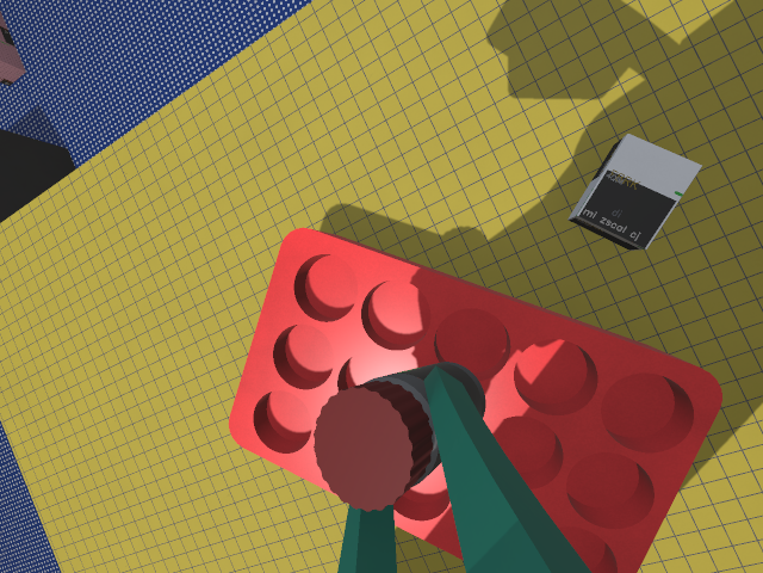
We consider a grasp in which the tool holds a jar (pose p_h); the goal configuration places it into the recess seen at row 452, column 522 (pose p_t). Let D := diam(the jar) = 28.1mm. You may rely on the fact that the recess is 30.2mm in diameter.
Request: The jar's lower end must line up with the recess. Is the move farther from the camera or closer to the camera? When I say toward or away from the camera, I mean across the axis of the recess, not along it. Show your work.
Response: Leading end at (450, 397), recess at (522, 452)
Gap along the axis ≈ 8.1 mm
Pushed straight in, it lands at (451, 390)
Its miss has a component of 66.5 px closer to the camera
Scale that way ≈ 2.43 px/mm
Offset = 66.5 / 2.43 = 27.4 mm
Answer: Farther
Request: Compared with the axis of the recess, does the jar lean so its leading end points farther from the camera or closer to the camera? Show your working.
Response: Leading end at (450, 397)
50 mm back along its center line: (392, 429)
If it were straight, that would be at (444, 470)
The difference has a component of 38.6 px closer to the camera
At about 3.78 px/mm, that's 38.6 / 3.78 = 10.2 mm
Its rear end leans asin(10.2 / 50) = 12° that way, so its leading end points farther from the camera
Answer: Farther
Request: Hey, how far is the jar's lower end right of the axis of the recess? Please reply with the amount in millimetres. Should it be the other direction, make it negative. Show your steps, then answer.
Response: Leading end at (450, 397), recess at (522, 452)
Gap along the axis ≈ 8.1 mm
Pushed straight in, it lands at (451, 390)
Its miss has a component of 61.1 px left
Scale that way ≈ 2.53 px/mm
Offset = 61.1 / 2.53 = 24.2 mm
Answer: -24.2
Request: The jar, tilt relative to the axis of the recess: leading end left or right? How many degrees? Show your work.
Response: Leading end at (450, 397)
50 mm back along its center line: (392, 429)
If it were straight, that would be at (444, 470)
The difference has a component of 46.9 px left
At about 3.77 px/mm, that's 46.9 / 3.77 = 12.4 mm
Its rear end leans asin(12.4 / 50) = 14° that way, so its leading end points right
Answer: Right, 14 degrees
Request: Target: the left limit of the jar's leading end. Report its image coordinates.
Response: (422, 398)
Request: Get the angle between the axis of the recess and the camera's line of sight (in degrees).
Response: 29 degrees
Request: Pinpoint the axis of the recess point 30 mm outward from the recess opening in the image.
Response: (538, 502)
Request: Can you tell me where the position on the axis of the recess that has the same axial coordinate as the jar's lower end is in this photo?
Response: (525, 464)
